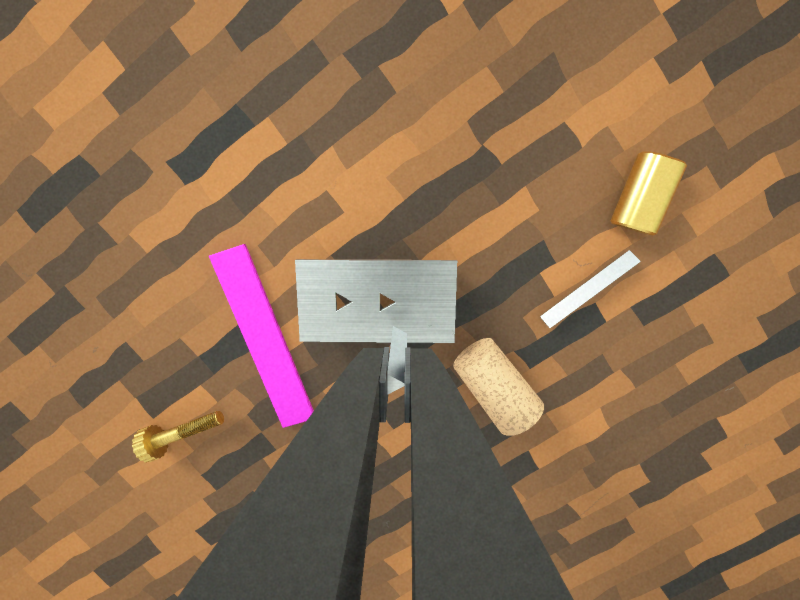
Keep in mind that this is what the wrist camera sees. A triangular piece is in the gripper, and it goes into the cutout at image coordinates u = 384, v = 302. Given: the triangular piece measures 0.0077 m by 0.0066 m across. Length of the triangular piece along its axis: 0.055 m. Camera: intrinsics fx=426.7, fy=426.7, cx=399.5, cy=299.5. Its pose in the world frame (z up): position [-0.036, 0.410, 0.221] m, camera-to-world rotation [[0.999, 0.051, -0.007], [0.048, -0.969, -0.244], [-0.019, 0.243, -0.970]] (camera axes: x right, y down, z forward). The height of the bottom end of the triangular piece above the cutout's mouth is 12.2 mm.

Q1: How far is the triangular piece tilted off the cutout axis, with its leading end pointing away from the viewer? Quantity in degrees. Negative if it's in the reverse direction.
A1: 0
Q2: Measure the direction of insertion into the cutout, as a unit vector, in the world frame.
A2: [0.00, 0.00, -1.00]
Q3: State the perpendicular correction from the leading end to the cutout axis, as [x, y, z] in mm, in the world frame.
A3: [-7.0, 11.6, 0.0]
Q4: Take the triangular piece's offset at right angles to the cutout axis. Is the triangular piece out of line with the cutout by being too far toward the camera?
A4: No
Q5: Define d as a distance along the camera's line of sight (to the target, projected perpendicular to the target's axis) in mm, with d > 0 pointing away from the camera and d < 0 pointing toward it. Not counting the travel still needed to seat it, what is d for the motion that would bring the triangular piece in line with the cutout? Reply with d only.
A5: -10.9
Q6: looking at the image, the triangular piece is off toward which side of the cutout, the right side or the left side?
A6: the right side
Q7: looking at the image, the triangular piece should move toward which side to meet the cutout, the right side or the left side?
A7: the left side
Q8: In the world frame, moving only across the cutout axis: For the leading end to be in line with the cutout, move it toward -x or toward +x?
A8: -x
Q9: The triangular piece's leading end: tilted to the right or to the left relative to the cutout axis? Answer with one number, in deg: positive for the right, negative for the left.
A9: 0
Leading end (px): [397, 333]
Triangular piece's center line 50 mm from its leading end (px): [394, 378]
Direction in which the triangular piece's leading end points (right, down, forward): [0.02, -0.24, 0.97]
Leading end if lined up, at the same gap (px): [383, 308]
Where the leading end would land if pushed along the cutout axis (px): [398, 325]
